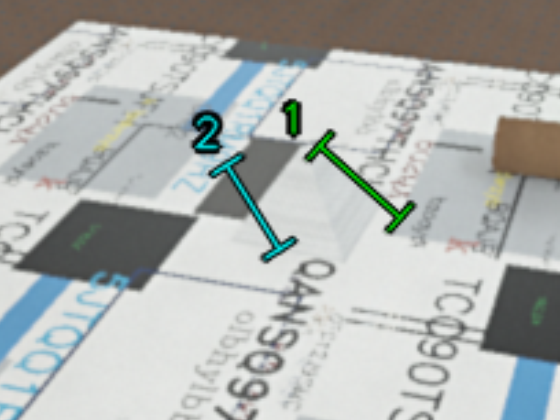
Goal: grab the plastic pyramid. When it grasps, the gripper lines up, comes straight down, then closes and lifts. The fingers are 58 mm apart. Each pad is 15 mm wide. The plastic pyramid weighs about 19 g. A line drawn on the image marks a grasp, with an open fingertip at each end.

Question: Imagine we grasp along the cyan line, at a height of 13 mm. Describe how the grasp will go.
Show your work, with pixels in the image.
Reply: Open fingertips: [226, 165] and [279, 249]
Way in: clear.
The fingers overlap it by 5 mm from their tips.
They meet a corner or a slope.
That's too steep for friction to hold.
Answer: It slips out of the fingers as they lift.
